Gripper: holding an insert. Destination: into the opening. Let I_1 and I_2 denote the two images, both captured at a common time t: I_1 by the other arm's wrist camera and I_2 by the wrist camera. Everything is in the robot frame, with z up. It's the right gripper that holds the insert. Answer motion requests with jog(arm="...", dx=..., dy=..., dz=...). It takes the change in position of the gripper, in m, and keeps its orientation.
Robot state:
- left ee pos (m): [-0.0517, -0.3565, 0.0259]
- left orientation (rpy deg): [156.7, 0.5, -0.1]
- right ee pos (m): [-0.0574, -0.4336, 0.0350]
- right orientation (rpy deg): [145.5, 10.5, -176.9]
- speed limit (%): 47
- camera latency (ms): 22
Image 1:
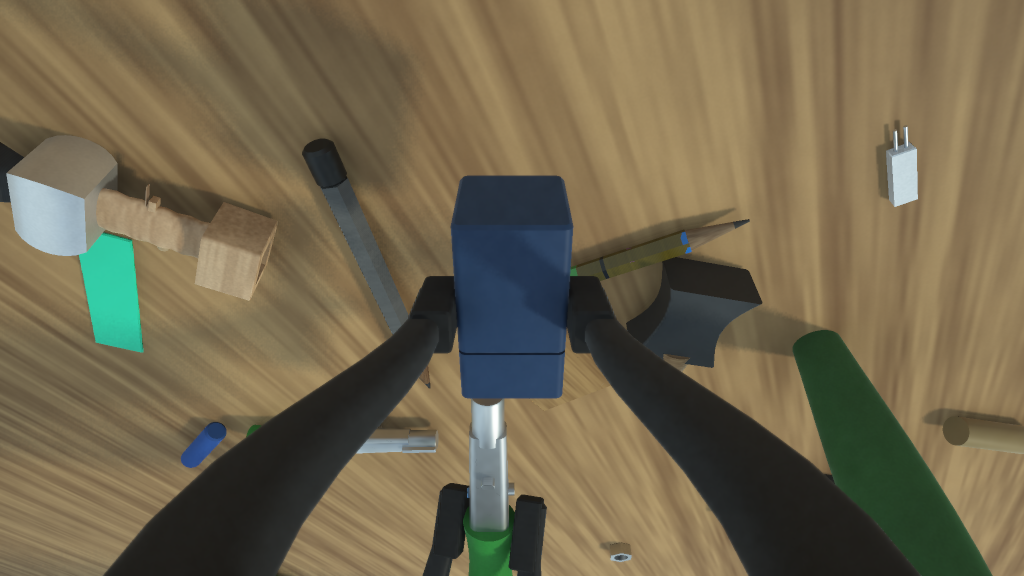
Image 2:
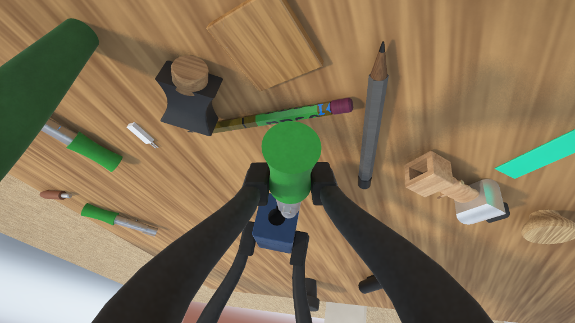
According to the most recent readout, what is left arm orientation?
[156.7, 0.5, -0.1]
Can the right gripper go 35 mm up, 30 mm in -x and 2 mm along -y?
jog(arm="right", dx=-0.0300, dy=-0.0020, dz=0.0350)
